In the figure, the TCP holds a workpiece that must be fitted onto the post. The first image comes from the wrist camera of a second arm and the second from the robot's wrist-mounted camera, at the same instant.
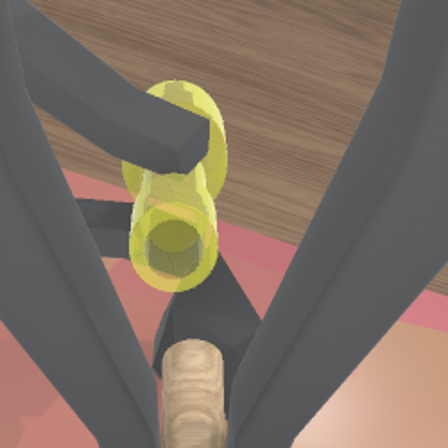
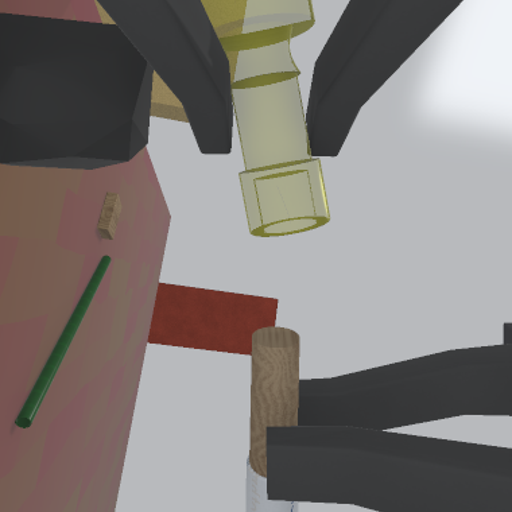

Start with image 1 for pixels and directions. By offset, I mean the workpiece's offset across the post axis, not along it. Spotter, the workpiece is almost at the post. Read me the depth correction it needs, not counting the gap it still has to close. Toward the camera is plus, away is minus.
-3 mm

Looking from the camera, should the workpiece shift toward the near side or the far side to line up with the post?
Far side

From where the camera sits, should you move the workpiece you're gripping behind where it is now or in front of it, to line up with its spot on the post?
Behind

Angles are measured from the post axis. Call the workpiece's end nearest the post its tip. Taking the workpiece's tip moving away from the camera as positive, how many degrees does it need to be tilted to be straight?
12°

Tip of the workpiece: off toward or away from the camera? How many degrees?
Toward, 12°

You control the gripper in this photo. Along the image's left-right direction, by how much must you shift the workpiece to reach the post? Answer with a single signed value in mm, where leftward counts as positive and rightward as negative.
-5 mm
